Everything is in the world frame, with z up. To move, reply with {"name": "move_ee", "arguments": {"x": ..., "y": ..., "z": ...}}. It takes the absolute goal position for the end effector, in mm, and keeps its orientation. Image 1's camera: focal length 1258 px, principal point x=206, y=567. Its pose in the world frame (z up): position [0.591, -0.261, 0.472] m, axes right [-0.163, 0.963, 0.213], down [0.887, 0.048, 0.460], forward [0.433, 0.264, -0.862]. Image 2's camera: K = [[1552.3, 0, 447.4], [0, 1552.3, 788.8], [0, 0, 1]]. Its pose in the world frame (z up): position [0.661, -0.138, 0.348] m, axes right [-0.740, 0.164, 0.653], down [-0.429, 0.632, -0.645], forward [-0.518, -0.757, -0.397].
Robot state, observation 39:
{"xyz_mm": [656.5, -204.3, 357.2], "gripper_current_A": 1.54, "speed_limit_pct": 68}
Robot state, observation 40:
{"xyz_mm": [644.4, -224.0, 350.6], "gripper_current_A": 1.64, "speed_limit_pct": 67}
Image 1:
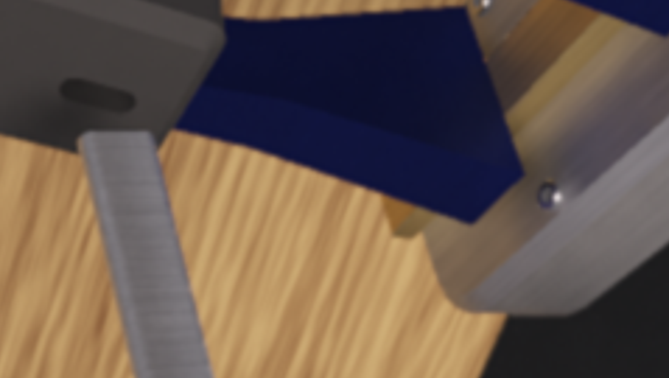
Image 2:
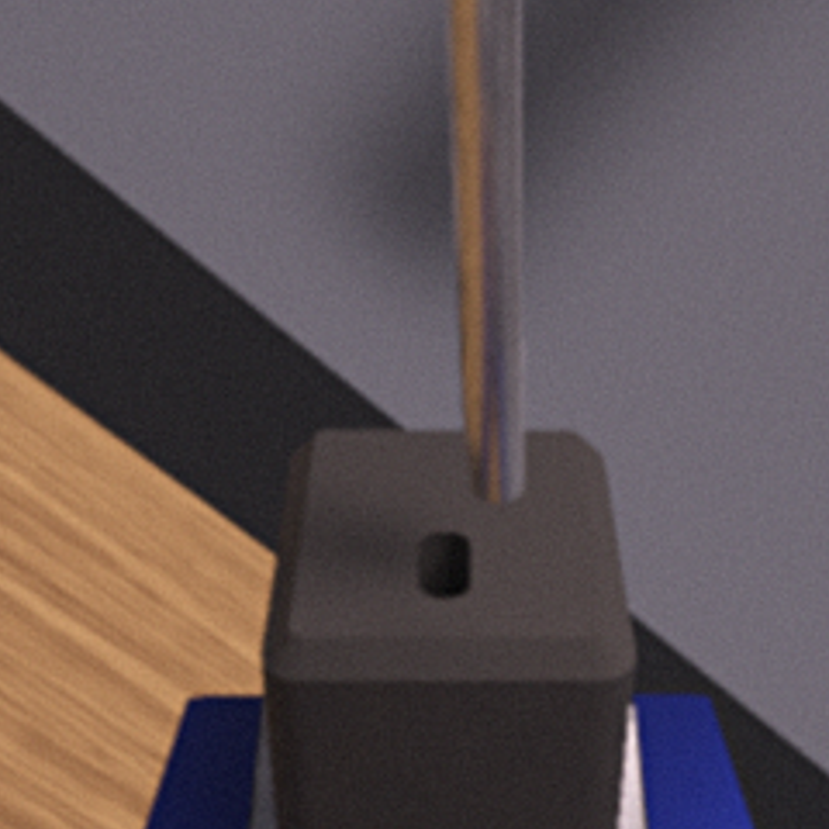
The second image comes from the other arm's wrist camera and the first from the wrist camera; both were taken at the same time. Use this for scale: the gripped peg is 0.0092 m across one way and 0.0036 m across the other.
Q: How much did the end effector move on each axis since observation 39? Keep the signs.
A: [-12.1, -19.7, -6.6]
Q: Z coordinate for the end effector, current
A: 350.6
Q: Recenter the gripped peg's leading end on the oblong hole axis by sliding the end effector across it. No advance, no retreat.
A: {"name": "move_ee", "arguments": {"x": 646.8, "y": -225.3, "z": 348.5}}
